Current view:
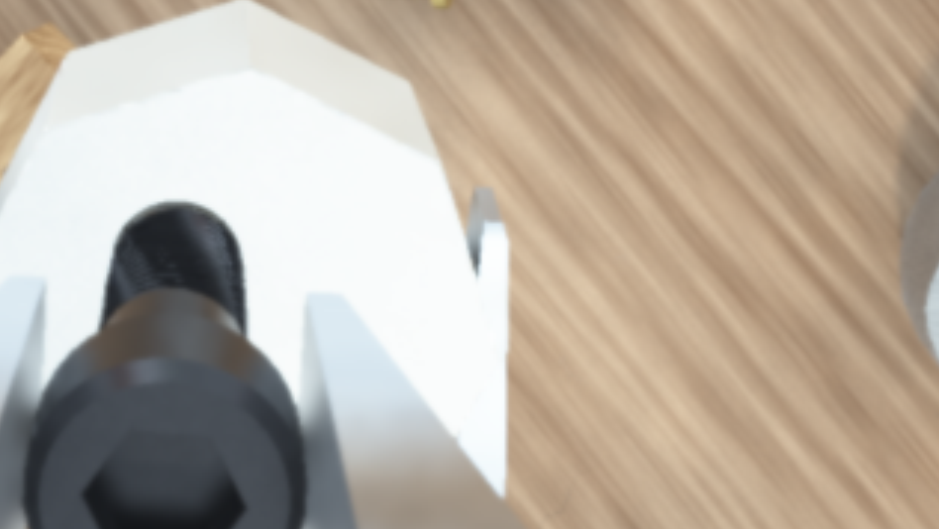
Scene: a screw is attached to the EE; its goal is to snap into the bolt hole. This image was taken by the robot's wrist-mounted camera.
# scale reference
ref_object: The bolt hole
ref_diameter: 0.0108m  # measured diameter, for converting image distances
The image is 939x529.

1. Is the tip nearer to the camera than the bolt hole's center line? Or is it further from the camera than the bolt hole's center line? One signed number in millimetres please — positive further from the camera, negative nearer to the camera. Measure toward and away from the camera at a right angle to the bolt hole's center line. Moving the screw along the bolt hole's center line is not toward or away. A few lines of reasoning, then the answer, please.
Tip at (176, 270), bolt hole at (176, 264)
Gap along the axis ≈ 20.6 mm
Pushed straight in, it lands at (180, 196)
Its miss has a component of 67.8 px nearer to the camera
Scale that way ≈ 11.93 px/mm
Offset = 67.8 / 11.93 = 5.7 mm
=> -5.7
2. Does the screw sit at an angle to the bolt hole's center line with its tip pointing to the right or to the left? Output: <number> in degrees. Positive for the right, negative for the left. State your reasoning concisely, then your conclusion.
Tip at (176, 270)
30 mm back along its center line: (168, 416)
If it were straight, that would be at (169, 417)
The difference has a component of 0.3 px to the left
At about 16.89 px/mm, that's 0.3 / 16.89 = 0.0 mm
Its back end leans asin(0.0 / 30) = 0° that way
=> 0
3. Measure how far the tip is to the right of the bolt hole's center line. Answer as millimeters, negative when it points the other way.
0.0
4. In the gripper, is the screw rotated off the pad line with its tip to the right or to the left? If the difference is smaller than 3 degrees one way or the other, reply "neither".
neither
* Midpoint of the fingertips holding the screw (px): (171, 362)
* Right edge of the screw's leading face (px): (243, 274)
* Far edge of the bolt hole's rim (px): (173, 327)
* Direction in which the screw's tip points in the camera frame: [0.02, -0.21, 0.98]
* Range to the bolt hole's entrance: 18.8 cm
